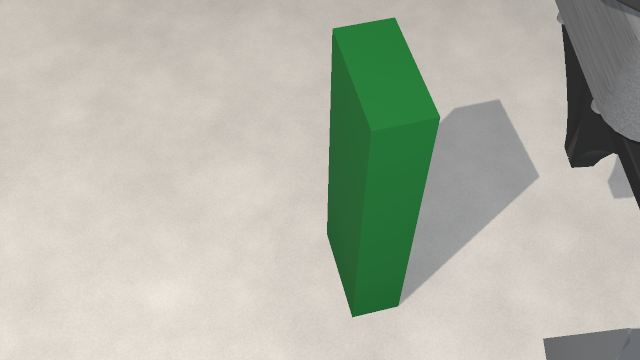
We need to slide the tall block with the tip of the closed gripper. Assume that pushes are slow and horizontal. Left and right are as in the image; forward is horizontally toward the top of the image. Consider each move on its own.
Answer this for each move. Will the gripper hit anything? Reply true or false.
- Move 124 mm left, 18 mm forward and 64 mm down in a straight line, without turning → true
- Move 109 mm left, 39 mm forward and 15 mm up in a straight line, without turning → true
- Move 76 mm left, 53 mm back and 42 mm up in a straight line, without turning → false
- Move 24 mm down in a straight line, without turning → false
